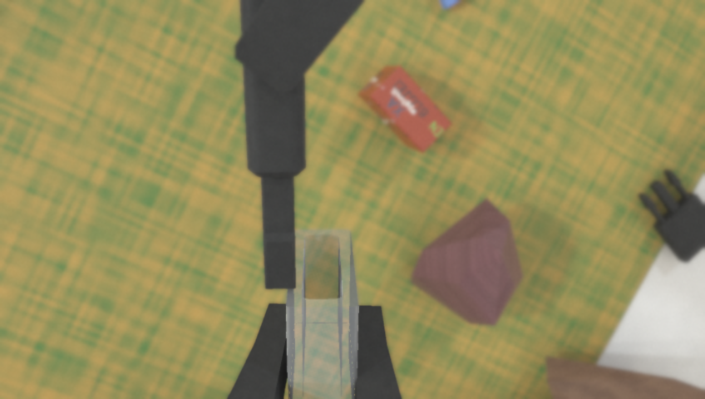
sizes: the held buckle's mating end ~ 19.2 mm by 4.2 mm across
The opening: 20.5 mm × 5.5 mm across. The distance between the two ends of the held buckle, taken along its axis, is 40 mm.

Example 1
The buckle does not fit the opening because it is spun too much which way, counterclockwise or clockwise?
counterclockwise
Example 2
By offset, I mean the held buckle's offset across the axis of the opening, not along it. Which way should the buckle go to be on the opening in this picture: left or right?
right
